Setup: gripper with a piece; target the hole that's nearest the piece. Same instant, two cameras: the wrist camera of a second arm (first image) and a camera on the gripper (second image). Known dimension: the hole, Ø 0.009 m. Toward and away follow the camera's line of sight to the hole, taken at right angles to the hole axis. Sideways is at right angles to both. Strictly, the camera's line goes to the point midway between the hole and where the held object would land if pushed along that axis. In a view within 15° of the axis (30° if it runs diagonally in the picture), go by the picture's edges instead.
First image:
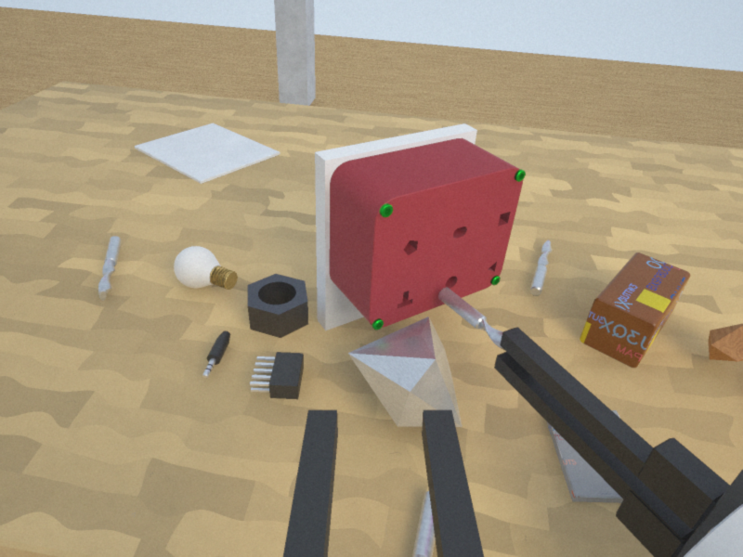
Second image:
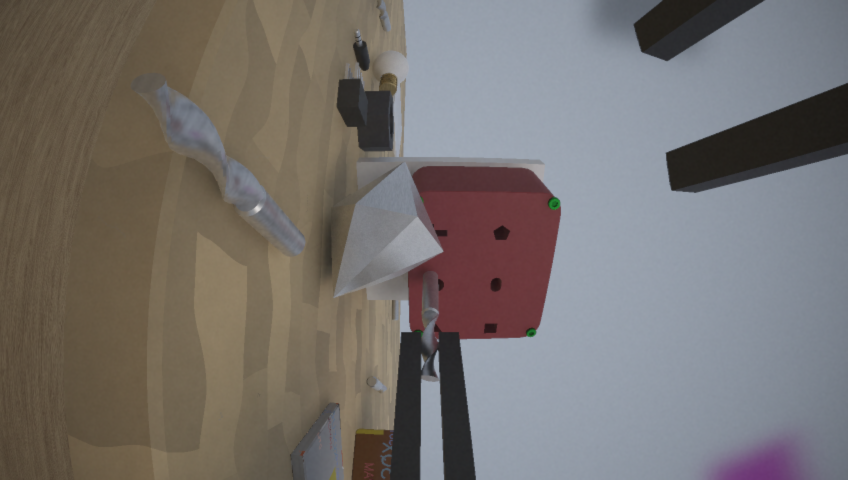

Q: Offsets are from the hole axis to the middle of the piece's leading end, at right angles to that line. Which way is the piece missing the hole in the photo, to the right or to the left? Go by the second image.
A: It's missing it to the left.
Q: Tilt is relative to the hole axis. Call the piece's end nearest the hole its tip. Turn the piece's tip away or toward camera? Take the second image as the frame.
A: away
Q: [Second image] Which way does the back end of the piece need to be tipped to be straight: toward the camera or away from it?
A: The back end needs to be tipped toward the camera.
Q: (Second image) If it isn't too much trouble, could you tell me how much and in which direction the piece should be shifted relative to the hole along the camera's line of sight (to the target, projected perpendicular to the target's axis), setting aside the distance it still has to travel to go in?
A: 8 mm away from the camera
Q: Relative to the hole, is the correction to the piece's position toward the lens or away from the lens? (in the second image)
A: Away from the lens
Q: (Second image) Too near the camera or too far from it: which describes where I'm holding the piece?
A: Too near the camera.
